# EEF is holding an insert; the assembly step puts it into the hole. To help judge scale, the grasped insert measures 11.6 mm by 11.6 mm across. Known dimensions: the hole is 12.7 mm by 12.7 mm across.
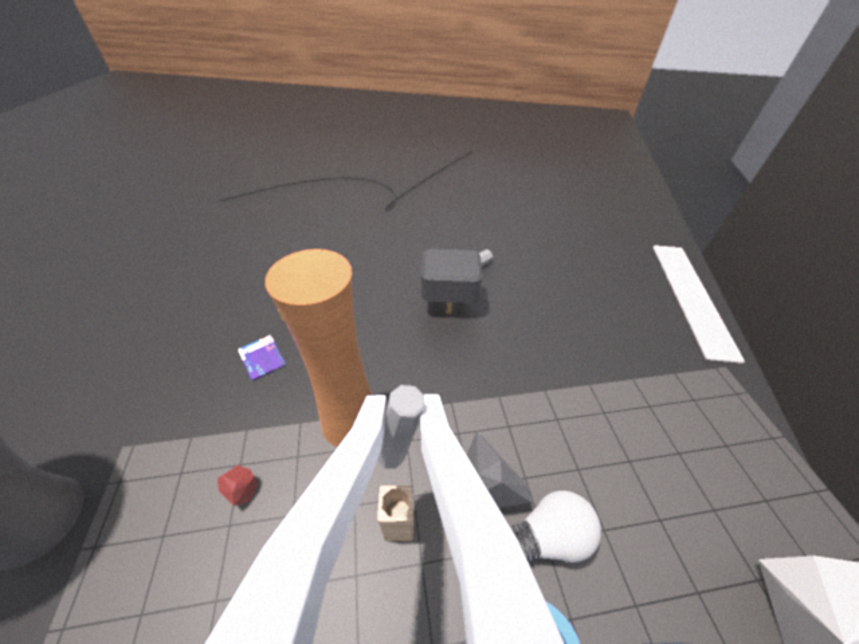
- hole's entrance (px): (395, 502)
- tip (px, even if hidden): (390, 455)
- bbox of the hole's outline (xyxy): [381, 488, 408, 517]
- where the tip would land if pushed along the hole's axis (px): (393, 479)
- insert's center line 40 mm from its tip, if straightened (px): (383, 409)
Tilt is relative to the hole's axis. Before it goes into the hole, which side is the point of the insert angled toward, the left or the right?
It's angled toward the left.
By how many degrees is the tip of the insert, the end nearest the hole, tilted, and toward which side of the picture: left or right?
10° to the left
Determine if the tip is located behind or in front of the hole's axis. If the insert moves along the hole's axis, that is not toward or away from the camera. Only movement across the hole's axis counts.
behind
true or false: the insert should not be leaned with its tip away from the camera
true
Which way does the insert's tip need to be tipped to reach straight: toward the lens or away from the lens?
Toward the lens, by 3°.
